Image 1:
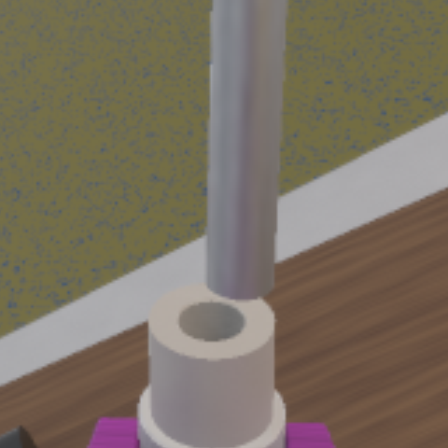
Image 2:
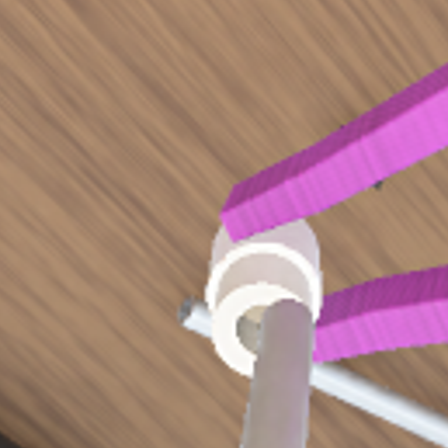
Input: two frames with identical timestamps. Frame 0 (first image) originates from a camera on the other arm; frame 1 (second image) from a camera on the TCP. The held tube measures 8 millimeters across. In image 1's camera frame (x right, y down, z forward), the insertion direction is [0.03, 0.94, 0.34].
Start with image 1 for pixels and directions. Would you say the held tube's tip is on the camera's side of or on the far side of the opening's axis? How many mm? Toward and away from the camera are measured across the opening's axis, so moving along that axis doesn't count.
5.7 mm to the camera's side
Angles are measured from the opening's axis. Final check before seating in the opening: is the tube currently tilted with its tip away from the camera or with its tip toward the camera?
It is tilted with its tip 2° toward the camera.
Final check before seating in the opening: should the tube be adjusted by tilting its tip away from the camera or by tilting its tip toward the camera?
It should be adjusted by tilting its tip 2° away from the camera.
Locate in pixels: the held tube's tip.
[239, 281]
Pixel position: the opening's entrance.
[211, 319]
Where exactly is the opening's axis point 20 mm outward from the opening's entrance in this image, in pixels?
[211, 175]
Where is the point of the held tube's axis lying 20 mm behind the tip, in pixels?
[245, 123]
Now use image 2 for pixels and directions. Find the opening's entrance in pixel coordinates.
[262, 331]
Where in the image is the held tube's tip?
[288, 323]
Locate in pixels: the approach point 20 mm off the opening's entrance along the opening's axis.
[260, 389]
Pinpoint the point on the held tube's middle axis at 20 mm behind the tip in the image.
[280, 383]
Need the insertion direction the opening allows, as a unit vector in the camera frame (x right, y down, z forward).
[0.08, -0.22, 0.97]
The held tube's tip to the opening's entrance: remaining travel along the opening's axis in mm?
9.4 mm
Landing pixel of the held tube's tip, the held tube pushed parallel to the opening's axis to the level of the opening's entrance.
[288, 298]
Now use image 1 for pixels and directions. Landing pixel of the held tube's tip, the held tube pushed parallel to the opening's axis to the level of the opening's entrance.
[239, 349]
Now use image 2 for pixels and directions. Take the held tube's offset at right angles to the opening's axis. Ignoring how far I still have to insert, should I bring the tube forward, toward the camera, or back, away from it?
I should bring it back.
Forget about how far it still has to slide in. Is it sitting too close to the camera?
Yes
